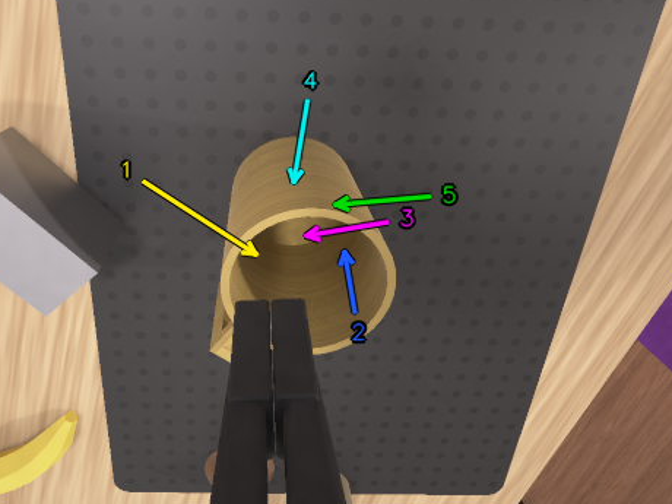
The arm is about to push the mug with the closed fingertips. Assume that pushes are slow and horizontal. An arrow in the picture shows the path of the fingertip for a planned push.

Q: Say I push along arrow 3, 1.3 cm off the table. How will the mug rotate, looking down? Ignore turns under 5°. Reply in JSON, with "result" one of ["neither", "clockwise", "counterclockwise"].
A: {"result": "clockwise"}

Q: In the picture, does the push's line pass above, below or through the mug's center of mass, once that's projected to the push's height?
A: Below it
